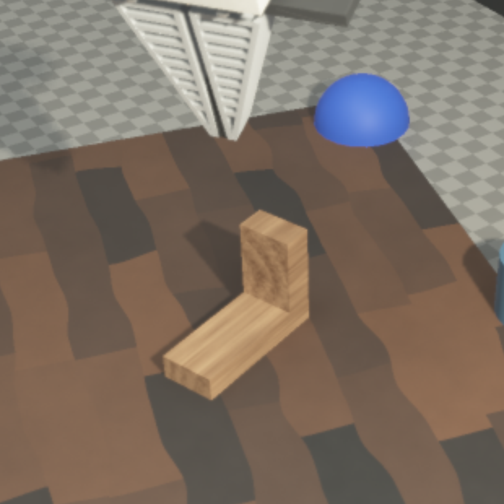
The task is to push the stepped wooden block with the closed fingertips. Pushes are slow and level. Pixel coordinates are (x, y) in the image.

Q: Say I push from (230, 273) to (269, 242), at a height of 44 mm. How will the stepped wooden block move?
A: It slides along with almost no turn.
